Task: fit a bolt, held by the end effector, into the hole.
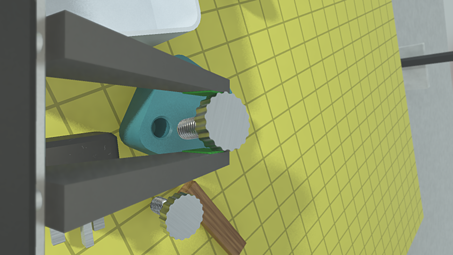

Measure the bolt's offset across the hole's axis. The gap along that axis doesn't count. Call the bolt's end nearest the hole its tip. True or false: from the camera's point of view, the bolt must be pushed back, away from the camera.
False
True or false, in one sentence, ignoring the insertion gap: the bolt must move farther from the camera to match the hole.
False, it must not move farther from the camera.
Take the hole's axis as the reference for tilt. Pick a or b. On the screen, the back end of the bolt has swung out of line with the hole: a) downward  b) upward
b
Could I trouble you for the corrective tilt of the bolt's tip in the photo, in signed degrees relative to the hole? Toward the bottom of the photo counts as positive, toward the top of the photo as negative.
-7.3°
